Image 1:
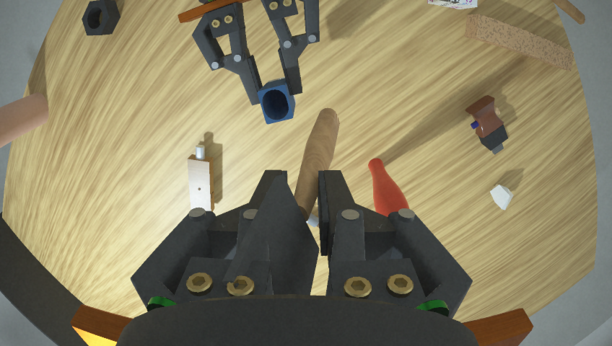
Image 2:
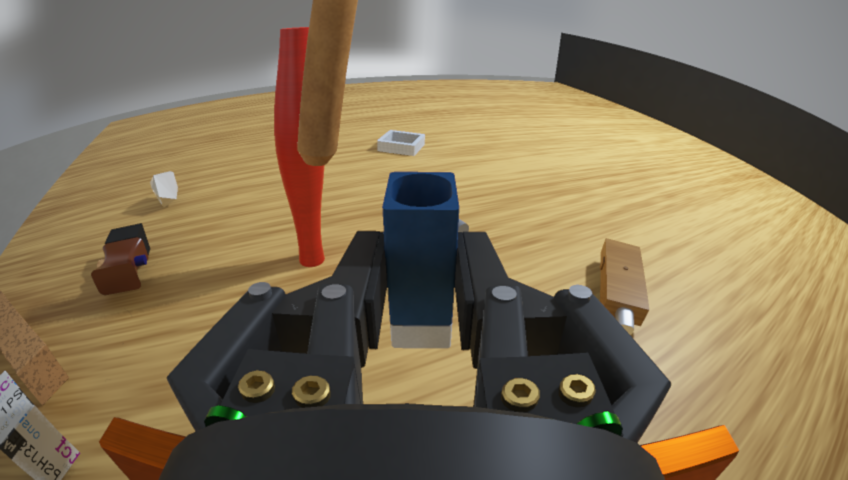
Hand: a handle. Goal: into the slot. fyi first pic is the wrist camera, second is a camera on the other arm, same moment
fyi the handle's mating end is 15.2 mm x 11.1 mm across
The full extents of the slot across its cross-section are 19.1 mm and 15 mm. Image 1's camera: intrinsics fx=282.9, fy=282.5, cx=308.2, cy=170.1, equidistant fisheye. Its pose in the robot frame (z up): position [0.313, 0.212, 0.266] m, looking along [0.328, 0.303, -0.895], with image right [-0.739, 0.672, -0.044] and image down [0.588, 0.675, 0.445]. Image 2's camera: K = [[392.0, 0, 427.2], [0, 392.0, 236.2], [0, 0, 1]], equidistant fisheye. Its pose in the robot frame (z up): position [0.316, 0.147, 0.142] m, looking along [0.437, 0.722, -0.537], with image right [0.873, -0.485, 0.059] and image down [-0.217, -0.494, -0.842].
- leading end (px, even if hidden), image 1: (329, 117)
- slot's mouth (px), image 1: (275, 104)
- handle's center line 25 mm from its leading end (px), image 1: (325, 132)
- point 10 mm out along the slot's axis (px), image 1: (273, 108)
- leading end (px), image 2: (316, 160)
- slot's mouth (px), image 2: (421, 188)
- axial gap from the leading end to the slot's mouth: 2 mm
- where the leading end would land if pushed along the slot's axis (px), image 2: (317, 166)
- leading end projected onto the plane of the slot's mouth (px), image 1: (329, 117)

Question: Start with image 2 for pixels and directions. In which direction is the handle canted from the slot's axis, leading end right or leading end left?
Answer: left

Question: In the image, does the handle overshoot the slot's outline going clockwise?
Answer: No.

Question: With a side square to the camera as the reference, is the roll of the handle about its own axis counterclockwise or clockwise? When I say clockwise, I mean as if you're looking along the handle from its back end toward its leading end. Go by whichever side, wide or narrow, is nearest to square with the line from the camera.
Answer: clockwise

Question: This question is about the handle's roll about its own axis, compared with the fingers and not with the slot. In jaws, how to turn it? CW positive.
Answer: +22°

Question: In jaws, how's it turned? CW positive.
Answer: -22°

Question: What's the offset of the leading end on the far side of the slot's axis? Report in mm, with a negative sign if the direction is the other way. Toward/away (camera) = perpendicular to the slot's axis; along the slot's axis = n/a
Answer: 20

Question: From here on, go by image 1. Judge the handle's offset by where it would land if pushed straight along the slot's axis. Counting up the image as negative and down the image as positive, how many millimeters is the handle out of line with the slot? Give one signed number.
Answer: +8 mm

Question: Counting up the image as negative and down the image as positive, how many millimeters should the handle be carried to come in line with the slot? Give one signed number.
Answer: -8 mm
